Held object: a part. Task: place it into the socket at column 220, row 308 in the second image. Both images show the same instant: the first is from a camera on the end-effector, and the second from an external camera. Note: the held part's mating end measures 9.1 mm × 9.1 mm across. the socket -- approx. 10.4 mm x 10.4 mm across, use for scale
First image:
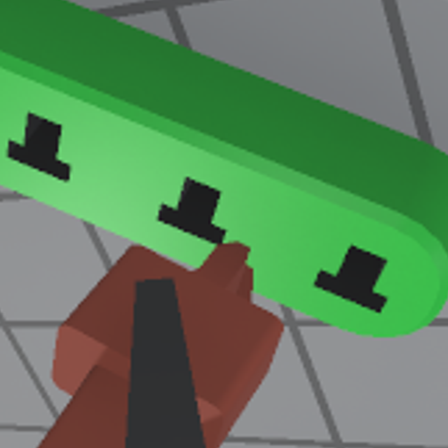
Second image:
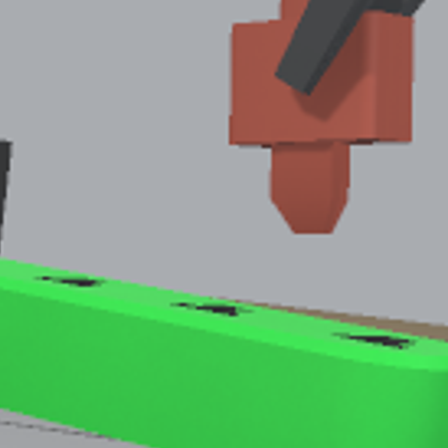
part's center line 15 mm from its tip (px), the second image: x=319, y=121
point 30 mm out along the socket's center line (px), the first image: x=114, y=353
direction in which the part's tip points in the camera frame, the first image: [0.49, -0.58, 0.65]
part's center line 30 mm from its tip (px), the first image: x=125, y=407
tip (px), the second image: x=316, y=234
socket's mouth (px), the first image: x=195, y=209
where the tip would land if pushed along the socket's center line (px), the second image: x=304, y=319
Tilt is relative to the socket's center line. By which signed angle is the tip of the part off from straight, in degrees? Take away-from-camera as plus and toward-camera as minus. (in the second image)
-4°
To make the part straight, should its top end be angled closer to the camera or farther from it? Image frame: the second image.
It should be angled closer to the camera.
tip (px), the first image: x=240, y=255
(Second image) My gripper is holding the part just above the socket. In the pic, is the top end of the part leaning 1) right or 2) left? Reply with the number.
2
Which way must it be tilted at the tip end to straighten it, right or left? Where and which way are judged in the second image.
left
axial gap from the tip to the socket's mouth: 11.6 mm
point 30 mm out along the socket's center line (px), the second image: x=250, y=88
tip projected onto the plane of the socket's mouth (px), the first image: x=266, y=202
